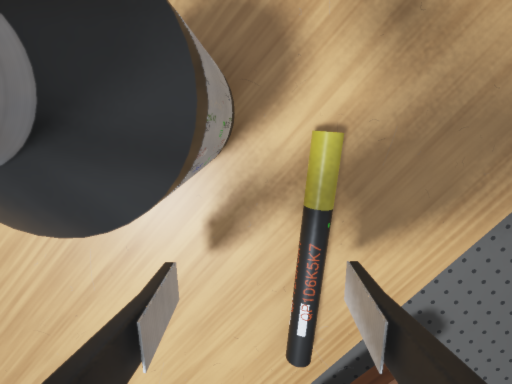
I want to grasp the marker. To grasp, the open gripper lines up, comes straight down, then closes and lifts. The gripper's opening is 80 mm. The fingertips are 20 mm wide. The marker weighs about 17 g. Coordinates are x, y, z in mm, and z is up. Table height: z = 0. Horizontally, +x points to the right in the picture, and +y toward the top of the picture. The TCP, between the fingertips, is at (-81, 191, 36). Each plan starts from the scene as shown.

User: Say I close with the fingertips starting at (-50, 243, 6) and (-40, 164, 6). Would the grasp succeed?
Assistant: No

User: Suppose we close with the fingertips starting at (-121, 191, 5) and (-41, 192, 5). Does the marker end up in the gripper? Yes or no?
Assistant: Yes

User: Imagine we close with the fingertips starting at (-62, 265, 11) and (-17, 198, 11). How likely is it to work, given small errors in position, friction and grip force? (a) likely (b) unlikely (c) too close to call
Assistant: c

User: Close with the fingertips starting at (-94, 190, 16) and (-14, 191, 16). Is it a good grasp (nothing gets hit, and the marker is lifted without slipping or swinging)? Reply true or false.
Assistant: false

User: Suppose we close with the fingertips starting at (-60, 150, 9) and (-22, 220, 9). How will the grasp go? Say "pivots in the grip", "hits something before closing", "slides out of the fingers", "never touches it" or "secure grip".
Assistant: hits something before closing
